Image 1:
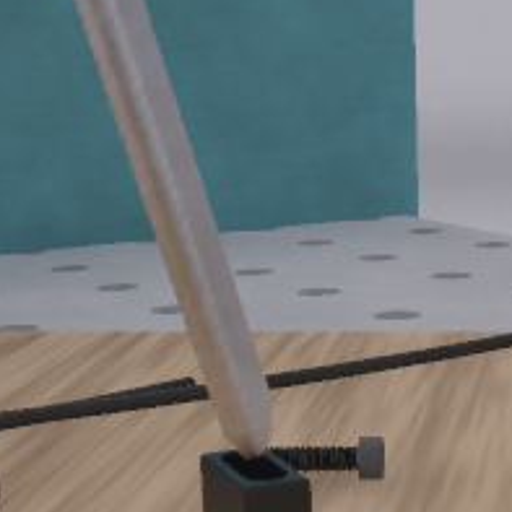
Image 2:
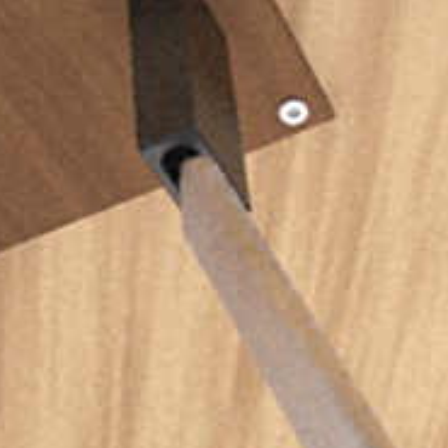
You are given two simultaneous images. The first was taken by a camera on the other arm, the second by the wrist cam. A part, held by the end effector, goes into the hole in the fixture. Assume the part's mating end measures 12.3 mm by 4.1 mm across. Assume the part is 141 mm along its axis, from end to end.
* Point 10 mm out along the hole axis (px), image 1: [248, 383]
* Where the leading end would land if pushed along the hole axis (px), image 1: [258, 472]
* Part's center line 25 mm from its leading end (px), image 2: [254, 292]
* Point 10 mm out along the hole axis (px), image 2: [202, 234]
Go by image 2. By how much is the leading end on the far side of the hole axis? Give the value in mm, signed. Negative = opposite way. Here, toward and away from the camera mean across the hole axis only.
-2.9
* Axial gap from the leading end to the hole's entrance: 3.4 mm
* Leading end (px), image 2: [190, 183]
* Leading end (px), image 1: [257, 444]
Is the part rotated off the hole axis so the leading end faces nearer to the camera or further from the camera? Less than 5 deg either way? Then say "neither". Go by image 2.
Further
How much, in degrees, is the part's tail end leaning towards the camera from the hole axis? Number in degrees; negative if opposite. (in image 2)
7
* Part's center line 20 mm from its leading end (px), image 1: [204, 285]
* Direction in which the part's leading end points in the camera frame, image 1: [0.26, 0.88, 0.40]
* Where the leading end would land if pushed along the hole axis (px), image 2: [188, 166]
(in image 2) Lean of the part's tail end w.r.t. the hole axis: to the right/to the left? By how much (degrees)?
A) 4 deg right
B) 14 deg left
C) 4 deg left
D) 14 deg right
D
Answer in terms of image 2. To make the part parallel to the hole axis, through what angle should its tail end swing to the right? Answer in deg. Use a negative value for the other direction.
-14
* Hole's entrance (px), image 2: [196, 183]
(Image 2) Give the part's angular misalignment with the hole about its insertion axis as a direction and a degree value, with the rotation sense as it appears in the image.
clockwise 32 deg
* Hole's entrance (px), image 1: [253, 465]
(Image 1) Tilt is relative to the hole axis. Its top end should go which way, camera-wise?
Away from the camera.
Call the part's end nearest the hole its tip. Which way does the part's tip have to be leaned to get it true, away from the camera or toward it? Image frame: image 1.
Toward
